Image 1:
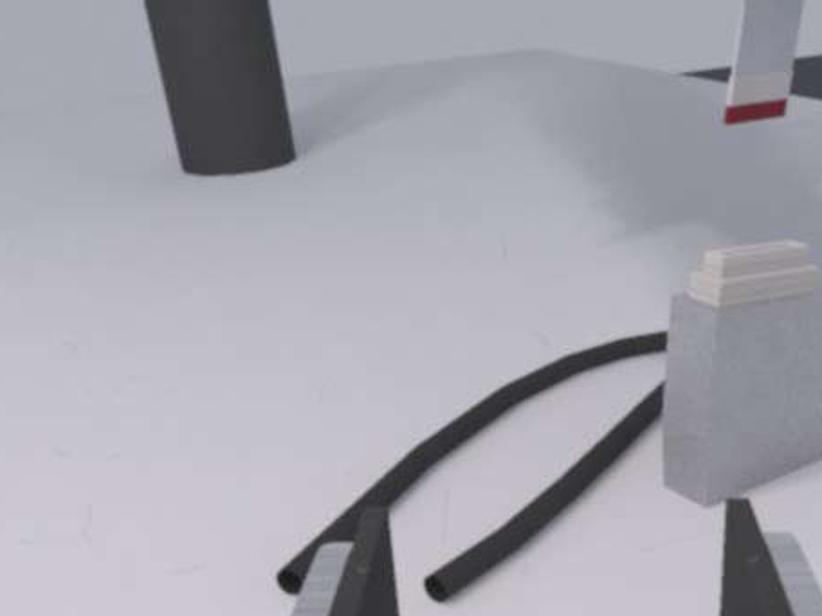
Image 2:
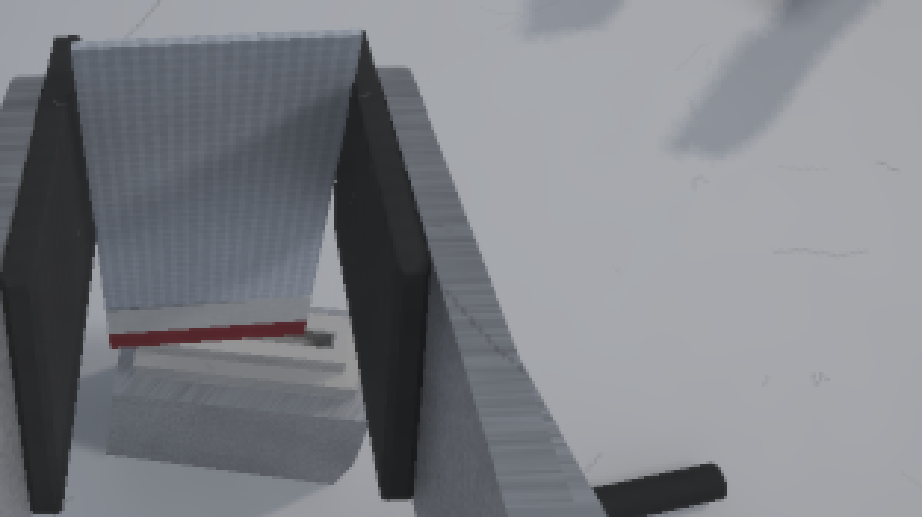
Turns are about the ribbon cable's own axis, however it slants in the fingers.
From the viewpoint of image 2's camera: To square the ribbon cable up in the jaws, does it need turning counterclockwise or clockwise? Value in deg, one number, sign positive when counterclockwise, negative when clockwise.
-3
